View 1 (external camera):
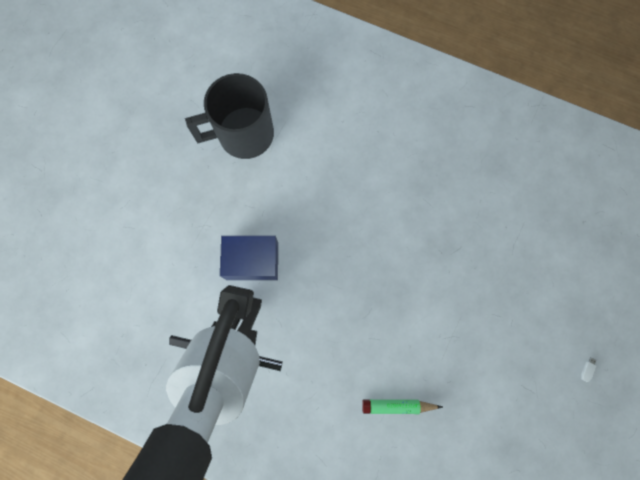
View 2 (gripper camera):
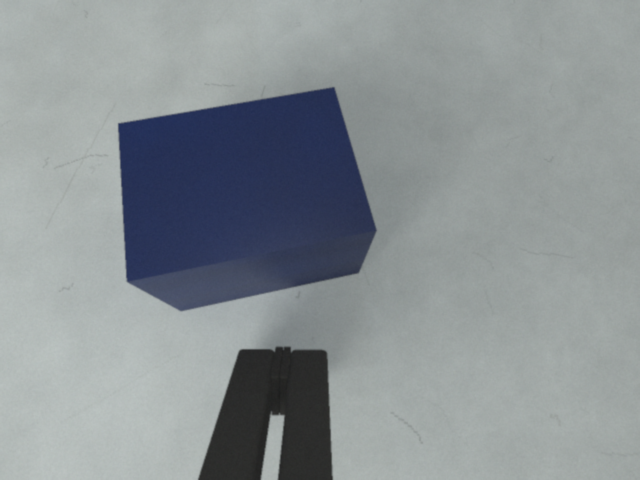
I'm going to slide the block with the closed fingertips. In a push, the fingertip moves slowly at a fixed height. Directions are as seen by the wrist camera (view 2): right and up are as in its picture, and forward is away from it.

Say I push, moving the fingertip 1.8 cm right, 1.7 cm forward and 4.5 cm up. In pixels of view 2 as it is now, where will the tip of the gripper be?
(333, 232)

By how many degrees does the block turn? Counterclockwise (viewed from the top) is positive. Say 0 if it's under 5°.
30

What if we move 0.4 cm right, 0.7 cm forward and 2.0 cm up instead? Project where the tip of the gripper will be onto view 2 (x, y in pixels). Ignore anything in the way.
(296, 303)

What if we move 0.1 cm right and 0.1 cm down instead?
(286, 367)
